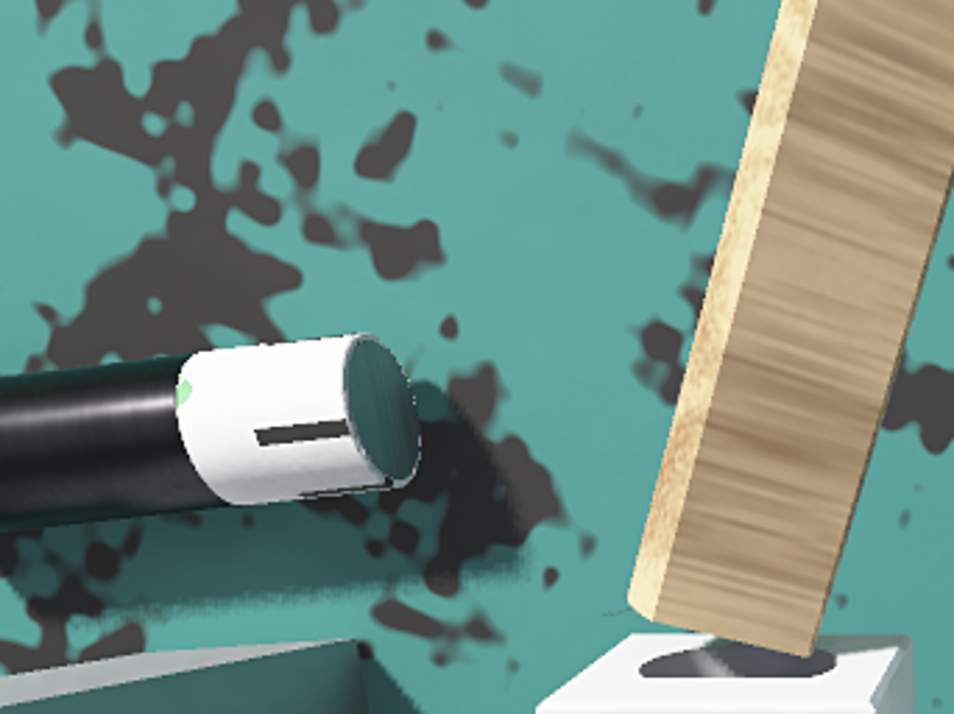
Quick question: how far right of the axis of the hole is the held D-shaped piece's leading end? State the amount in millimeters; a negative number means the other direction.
-0.9

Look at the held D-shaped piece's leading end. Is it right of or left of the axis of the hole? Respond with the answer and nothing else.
Left

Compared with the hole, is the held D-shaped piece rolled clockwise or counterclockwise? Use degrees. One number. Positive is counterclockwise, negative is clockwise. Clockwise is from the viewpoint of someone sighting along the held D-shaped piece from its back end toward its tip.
22.0

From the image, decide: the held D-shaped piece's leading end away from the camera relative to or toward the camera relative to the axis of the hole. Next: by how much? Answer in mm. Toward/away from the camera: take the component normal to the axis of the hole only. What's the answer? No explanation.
Away, 2.7 mm

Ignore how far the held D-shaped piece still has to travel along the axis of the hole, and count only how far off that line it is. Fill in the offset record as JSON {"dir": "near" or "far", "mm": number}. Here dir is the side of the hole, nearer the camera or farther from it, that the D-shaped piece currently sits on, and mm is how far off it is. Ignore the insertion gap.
{"dir": "far", "mm": 2.7}

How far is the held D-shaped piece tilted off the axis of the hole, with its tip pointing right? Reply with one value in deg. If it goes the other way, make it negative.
-19.2
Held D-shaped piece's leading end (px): (722, 623)
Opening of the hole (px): (740, 664)
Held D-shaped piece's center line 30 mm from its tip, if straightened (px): (681, 115)
